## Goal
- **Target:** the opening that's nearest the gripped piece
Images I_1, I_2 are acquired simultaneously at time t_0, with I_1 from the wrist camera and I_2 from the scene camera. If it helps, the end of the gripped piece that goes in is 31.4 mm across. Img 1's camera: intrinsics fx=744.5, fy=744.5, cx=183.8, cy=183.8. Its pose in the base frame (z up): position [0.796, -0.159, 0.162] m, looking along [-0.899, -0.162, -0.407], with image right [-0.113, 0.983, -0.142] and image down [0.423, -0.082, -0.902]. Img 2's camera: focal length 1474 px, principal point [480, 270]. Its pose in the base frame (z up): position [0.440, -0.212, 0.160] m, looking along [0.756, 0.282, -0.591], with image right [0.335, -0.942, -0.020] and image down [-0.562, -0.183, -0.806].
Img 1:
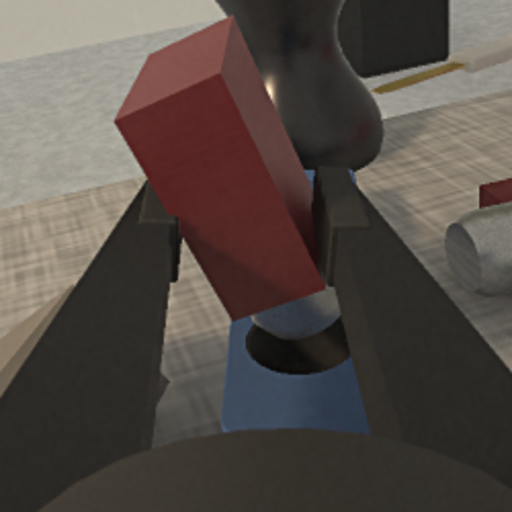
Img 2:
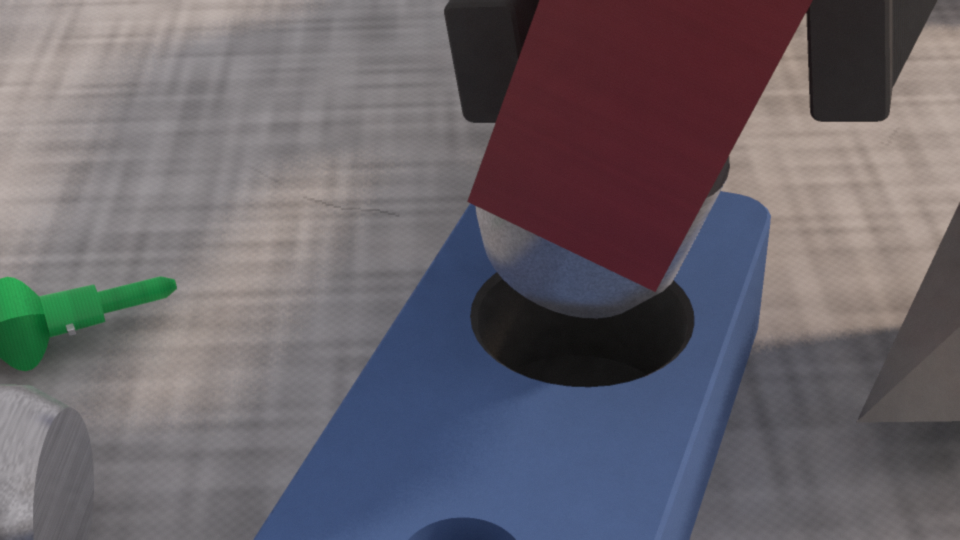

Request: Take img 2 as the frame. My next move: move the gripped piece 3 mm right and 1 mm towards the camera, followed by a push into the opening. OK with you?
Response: No. Tilt the gripped piece's top 18 deg left and 4 deg away from the camera, pivoting on its tip. Then make that move, and guide it straight in.
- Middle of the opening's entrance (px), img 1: [300, 338]
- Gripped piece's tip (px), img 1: [307, 309]
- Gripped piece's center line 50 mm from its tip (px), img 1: [235, 170]
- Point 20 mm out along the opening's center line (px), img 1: [295, 282]
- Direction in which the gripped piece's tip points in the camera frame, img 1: [0.45, 0.82, 0.35]
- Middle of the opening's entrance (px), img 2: [581, 314]
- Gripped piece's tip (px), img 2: [565, 256]
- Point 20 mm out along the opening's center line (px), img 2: [584, 203]
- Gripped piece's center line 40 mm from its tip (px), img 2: [665, 34]
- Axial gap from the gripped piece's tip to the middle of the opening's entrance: 10 mm
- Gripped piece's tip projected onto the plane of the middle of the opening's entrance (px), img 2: [564, 311]
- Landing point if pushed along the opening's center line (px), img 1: [309, 337]
